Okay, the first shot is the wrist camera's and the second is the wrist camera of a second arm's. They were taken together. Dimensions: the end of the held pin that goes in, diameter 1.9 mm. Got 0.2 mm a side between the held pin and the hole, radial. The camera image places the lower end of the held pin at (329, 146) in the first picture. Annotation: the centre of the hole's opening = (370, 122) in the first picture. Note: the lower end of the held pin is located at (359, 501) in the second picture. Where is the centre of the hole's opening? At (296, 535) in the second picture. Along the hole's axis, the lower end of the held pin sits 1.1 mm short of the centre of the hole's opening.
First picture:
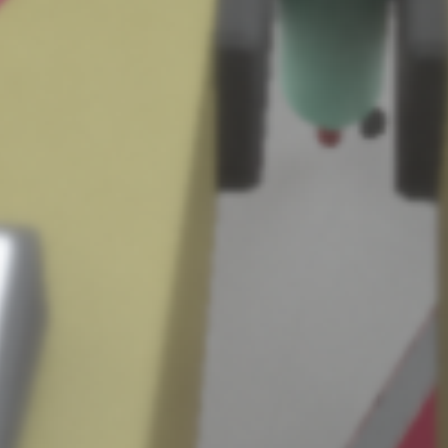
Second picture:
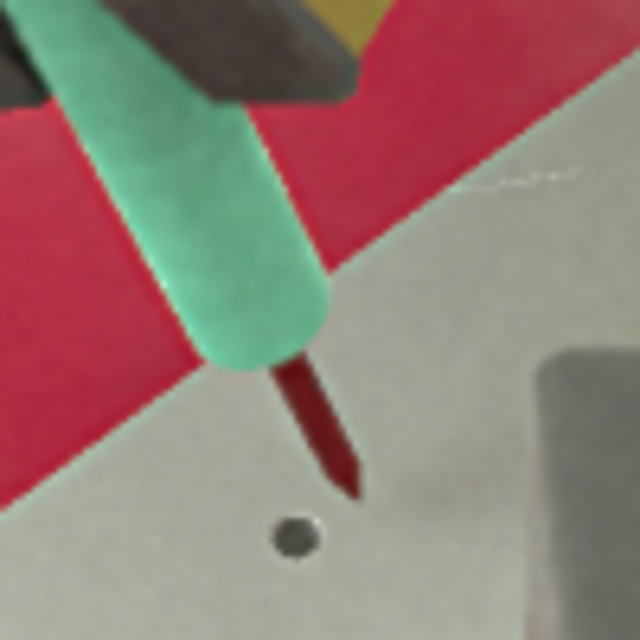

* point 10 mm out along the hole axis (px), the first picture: (334, 83)
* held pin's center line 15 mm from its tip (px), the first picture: (331, 80)
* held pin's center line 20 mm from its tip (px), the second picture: (228, 249)
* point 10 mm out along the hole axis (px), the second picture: (290, 419)
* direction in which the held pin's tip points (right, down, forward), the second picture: [0.28, 0.53, 0.80]
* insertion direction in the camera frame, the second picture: [0.00, 0.53, 0.85]
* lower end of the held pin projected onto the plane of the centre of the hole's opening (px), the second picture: (359, 514)
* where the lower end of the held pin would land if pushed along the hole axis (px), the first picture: (333, 150)

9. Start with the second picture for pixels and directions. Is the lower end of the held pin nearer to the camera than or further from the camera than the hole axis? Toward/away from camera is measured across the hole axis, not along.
further

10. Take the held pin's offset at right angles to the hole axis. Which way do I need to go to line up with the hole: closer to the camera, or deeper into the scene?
Closer to the camera.

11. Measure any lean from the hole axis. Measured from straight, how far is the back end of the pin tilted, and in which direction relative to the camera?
2°, away from the camera

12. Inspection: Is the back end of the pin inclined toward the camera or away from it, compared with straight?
The back end is inclined 2° away from the camera.

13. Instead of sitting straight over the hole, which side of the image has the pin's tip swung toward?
Right

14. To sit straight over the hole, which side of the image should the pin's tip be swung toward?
Left

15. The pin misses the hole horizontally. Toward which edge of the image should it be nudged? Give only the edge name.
left
